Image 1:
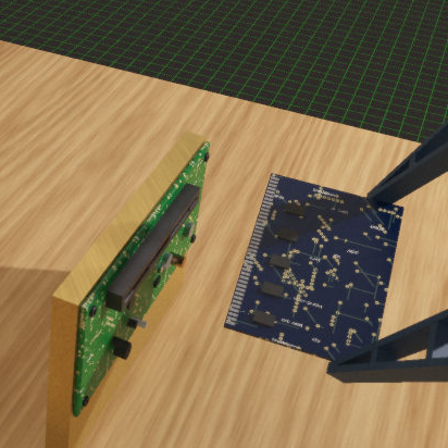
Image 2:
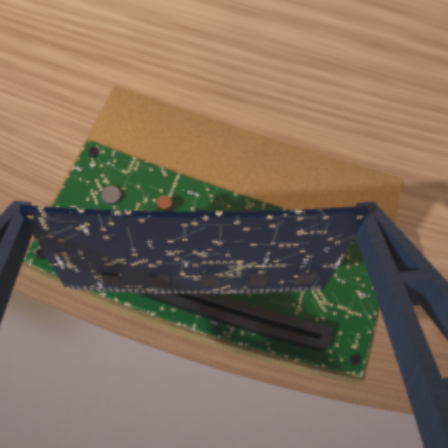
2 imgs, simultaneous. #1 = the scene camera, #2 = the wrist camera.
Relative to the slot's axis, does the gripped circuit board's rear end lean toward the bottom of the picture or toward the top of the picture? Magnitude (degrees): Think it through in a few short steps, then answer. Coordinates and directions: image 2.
Leading end at [194, 291]
50 mm back along its center line: [193, 225]
If it were straight, that would be at [214, 240]
The difference has a component of 14.5 px toward the top of the picture
At about 3.94 px/mm, that's 14.5 / 3.94 = 3.7 mm
Its rear end leans asin(3.7 / 50) = 4° that way, so its leading end points toward the bottom of the picture
So: up, 4°
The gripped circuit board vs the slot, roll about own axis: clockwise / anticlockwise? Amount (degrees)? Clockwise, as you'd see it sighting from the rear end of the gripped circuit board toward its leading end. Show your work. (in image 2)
Across its leading end, its midline runs from [71, 287] to [318, 287]
Matched to the slot, that would run from [81, 252] to [315, 324]
So it's rolled about 19° anticlockwise
So: anticlockwise, 19°
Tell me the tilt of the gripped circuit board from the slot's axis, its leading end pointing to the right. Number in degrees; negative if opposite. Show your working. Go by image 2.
Leading end at [194, 291]
50 mm back along its center line: [193, 225]
If it were straight, that would be at [214, 240]
The difference has a component of 21.2 px to the left
At about 4.3 px/mm, that's 21.2 / 4.3 = 4.9 mm
Its rear end leans asin(4.9 / 50) = 6° that way, so its leading end points to the right
So: 6
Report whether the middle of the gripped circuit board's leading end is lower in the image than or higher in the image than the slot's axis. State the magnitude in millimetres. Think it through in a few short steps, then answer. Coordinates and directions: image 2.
Leading end at [194, 291], slot at [217, 305]
Gap along the axis ≈ 33.1 mm
Pushed straight in, it lands at [186, 313]
Its miss has a component of 7.6 px toward the bottom of the picture
Scale that way ≈ 2.57 px/mm
Offset = 7.6 / 2.57 = 3.0 mm
So: lower, 3.0 mm
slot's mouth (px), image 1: [164, 245]
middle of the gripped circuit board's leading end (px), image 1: [248, 245]
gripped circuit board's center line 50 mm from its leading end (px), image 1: [372, 280]
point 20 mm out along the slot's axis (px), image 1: [208, 260]
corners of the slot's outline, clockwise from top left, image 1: [196, 198], [195, 201], [126, 299], [127, 296]
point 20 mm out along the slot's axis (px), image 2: [225, 293]
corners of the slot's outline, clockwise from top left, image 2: [118, 267], [318, 332], [317, 337], [116, 272]
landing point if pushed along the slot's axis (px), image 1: [174, 221]
